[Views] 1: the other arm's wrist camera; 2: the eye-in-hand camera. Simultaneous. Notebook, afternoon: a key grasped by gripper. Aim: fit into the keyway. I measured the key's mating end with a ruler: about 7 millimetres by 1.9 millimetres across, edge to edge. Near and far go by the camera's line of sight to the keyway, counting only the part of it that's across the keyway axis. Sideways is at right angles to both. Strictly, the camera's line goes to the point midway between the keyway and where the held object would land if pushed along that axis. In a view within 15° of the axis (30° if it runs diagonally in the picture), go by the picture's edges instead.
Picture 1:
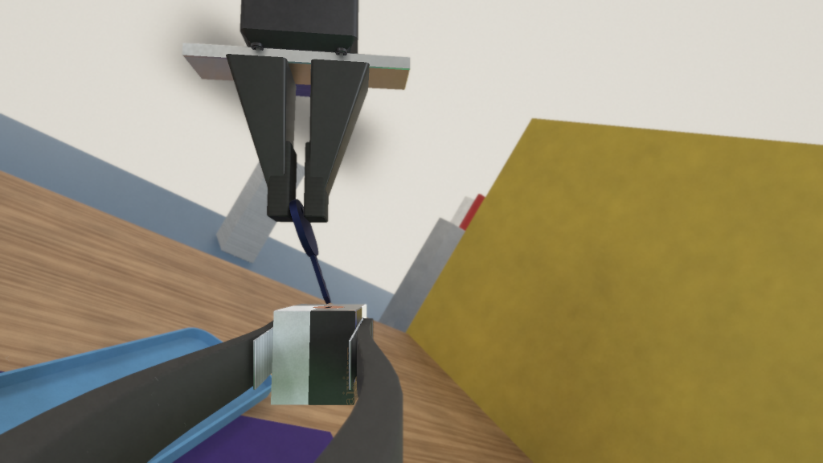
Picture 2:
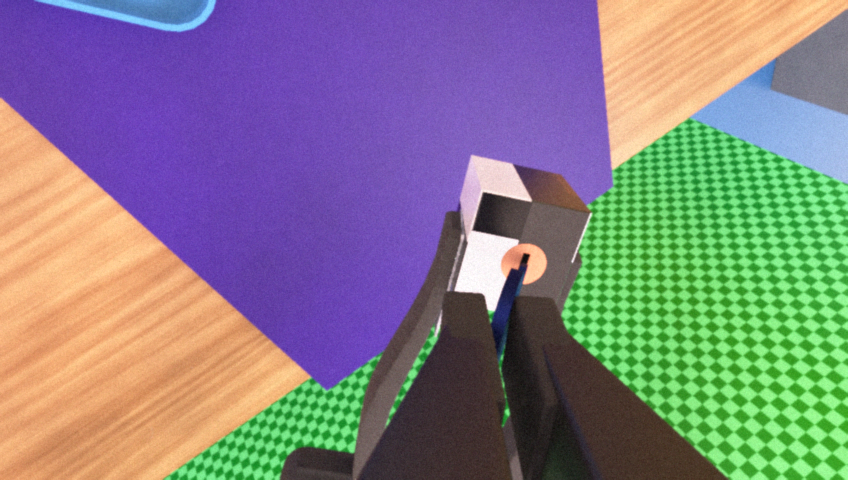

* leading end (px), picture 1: (328, 303)
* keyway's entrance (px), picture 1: (328, 307)
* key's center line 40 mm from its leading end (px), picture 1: (299, 213)
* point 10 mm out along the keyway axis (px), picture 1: (329, 283)
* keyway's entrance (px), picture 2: (523, 264)
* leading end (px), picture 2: (524, 267)
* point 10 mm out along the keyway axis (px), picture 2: (529, 281)
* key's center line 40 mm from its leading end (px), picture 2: (495, 341)
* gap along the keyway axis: 1.6 mm
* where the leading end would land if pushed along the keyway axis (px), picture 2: (523, 264)
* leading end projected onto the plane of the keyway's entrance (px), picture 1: (328, 307)
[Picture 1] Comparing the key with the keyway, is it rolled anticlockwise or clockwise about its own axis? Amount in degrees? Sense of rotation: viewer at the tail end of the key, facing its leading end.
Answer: anticlockwise, 3 degrees
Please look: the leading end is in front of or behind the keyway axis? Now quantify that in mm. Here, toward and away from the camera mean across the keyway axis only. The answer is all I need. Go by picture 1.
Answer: 0.0 mm
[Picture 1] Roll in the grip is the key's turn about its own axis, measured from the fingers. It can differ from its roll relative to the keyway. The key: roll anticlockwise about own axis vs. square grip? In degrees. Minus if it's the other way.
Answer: -5
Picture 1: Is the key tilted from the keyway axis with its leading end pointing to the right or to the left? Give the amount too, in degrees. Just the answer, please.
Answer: right, 19 degrees
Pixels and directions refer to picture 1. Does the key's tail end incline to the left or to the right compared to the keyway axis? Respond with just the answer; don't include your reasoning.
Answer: left
